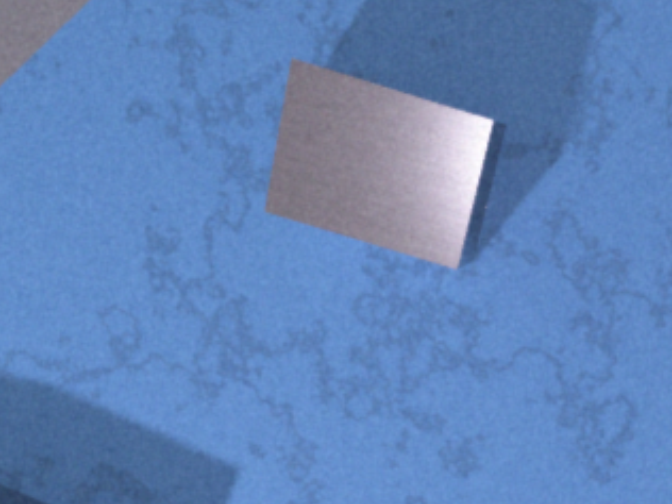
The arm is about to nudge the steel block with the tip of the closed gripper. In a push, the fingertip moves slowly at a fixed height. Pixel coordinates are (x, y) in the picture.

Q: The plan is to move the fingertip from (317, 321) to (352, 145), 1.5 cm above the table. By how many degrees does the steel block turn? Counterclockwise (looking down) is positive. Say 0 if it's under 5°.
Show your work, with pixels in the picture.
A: In the picture, it goes mostly up.
The center of mass is at (388, 166).
The push's line passes left of the center of mass.
Pushing up, left of the center of mass, turns it clockwise.
Answer: -32
